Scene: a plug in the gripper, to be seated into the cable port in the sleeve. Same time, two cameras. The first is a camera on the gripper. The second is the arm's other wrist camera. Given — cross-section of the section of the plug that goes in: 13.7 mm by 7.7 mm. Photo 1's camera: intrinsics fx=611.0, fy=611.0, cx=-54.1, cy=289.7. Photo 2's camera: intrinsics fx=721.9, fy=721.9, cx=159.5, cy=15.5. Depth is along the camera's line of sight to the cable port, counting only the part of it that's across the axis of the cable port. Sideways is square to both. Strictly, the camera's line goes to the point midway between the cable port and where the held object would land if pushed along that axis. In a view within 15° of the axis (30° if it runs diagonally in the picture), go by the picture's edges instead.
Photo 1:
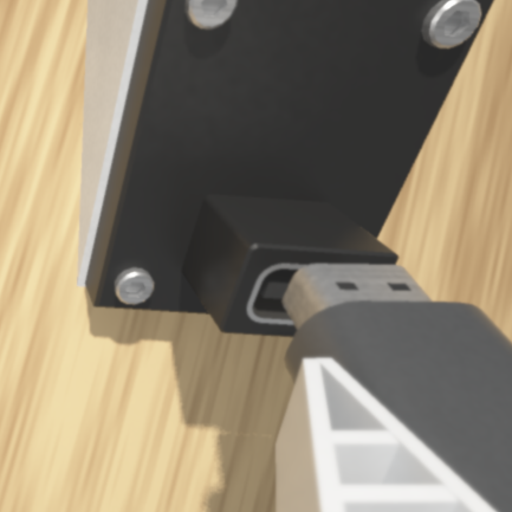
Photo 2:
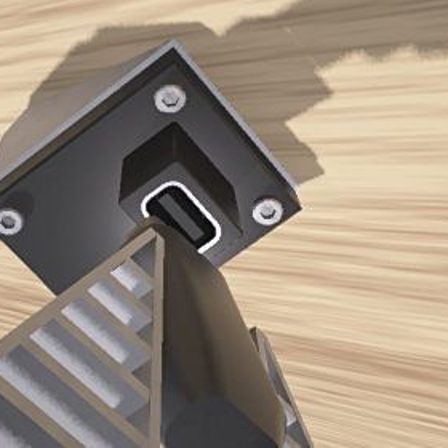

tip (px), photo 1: x=341, y=286
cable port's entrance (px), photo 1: x=307, y=296
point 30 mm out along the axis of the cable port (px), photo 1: x=463, y=461
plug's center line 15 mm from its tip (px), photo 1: x=405, y=377
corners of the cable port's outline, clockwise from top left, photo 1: x=267, y=267, x=370, y=273, x=345, y=323, x=247, y=317
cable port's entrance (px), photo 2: x=181, y=219
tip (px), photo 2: x=161, y=249
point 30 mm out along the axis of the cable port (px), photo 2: x=188, y=330
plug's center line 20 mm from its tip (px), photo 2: x=181, y=312
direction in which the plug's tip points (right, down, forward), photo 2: [-0.14, -0.16, 0.98]
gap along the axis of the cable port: 5.2 mm
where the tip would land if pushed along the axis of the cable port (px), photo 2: x=161, y=233
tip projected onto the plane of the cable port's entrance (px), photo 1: x=320, y=266
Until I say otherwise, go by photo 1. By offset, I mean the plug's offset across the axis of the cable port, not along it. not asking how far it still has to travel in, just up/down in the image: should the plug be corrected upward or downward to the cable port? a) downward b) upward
a
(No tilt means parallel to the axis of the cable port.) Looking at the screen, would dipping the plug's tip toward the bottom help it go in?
Yes
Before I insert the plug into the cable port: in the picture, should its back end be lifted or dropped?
Lifted
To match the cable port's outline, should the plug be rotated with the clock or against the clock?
with
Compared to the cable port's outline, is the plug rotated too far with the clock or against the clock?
against
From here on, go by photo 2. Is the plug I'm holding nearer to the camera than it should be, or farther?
It's farther than it should be.
